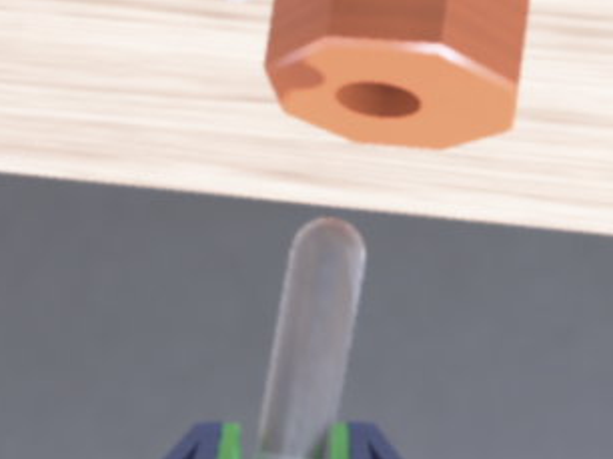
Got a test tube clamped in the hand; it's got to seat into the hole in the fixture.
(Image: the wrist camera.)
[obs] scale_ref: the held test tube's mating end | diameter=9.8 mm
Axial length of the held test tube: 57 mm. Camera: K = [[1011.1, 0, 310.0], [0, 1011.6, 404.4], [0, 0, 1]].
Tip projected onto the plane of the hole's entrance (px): (354, 78)
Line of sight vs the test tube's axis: 76°
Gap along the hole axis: 19.7 mm
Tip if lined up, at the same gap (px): (358, 237)
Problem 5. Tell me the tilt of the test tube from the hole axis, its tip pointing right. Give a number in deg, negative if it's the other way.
2
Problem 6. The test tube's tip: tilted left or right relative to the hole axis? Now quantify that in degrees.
2° right
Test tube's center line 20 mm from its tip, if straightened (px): (312, 369)
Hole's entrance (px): (378, 100)
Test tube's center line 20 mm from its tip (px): (307, 369)
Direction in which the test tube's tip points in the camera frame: [0.18, -0.98, 0.07]
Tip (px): (334, 220)
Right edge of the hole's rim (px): (421, 106)
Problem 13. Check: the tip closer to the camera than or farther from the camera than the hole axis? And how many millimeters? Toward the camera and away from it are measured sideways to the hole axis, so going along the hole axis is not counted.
6.3 mm closer
